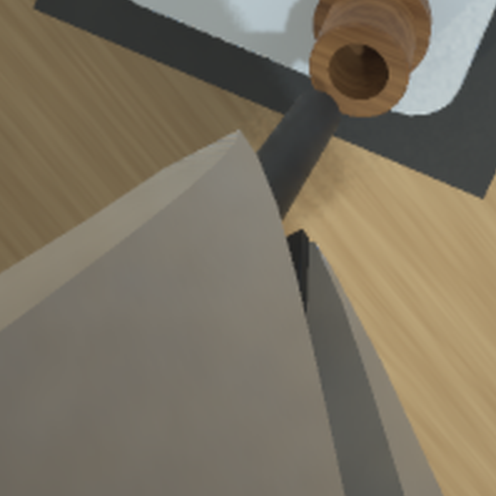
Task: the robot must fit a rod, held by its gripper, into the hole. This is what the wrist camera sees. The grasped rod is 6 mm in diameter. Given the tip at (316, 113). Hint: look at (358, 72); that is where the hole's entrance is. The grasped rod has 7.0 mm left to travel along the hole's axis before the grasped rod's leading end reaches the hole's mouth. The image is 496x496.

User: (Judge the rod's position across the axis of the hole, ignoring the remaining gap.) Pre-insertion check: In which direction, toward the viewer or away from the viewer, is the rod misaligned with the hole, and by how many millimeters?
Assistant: Away from the viewer, 3.6 mm
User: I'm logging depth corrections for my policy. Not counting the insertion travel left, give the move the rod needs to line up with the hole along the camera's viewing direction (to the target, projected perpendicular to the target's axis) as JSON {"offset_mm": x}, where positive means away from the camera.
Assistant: {"offset_mm": -3.6}
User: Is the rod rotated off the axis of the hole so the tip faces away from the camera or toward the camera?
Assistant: away
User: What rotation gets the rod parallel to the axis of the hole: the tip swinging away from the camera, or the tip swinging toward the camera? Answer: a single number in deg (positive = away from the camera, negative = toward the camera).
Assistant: -6
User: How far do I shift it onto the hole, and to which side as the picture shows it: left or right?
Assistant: 3.3 mm to the right
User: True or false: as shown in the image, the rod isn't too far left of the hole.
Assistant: False
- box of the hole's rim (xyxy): [328, 43, 388, 100]
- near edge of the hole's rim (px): (367, 45)
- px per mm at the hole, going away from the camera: 7.0
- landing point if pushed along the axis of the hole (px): (326, 86)
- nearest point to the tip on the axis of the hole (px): (350, 98)
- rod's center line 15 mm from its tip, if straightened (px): (290, 186)
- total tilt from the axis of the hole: 8 degrees
